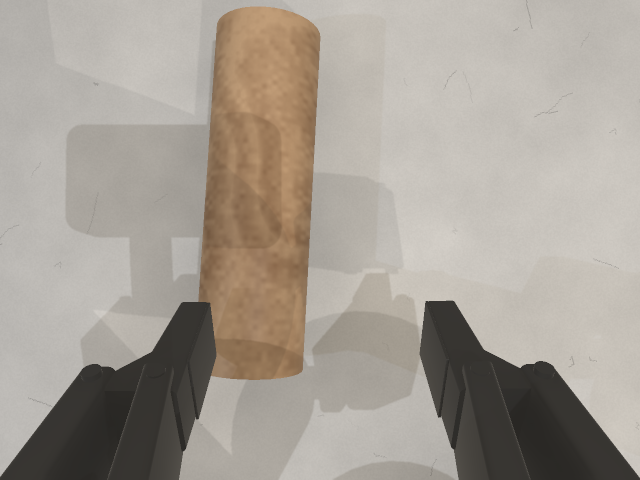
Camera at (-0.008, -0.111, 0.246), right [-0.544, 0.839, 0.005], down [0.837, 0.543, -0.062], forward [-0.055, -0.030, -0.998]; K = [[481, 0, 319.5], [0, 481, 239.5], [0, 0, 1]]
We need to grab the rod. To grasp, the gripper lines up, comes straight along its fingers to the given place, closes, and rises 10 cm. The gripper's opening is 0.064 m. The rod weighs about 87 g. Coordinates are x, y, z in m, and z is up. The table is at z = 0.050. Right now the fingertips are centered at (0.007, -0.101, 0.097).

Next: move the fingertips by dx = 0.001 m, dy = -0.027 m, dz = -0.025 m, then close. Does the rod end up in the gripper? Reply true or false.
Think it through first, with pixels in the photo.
Open fingertips: (166, 281) and (344, 280)
Their height above the table: 0.022 m
Way in: clear.
The fingers overlap it by 0.025 m from their tips.
Width at the pads: 0.038 m
Once gripped, the pads press on it head-on.
Weight: about 87 g
Center of mass: (259, 197)
The pads can hold that.
Answer: true

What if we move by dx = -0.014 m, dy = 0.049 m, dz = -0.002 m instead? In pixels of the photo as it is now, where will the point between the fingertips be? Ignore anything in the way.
(476, 378)

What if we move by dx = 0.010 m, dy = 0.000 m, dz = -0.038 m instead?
(303, 339)
